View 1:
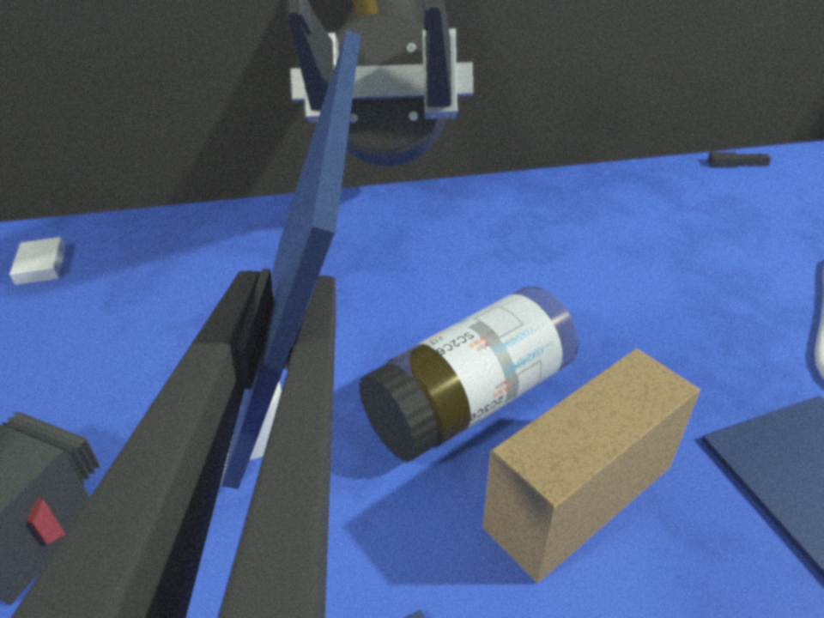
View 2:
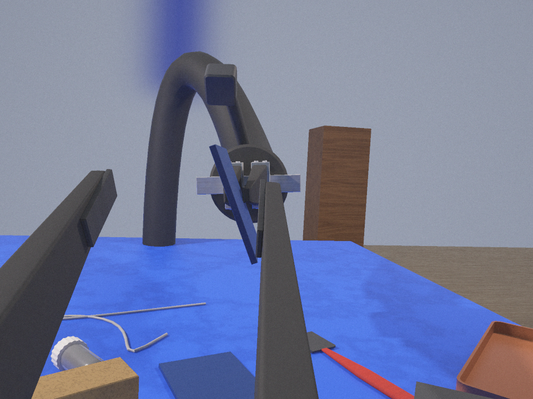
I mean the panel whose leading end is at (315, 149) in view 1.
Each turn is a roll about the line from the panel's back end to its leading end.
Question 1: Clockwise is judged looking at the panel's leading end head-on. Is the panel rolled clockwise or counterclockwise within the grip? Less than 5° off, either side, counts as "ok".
counterclockwise
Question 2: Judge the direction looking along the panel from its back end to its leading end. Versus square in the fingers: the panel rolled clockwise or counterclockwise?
clockwise
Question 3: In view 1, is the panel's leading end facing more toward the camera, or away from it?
away
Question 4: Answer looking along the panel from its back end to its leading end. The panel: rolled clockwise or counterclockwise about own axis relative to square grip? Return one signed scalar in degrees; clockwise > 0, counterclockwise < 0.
+18
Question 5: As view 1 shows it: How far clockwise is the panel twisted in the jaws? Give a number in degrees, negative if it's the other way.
+18
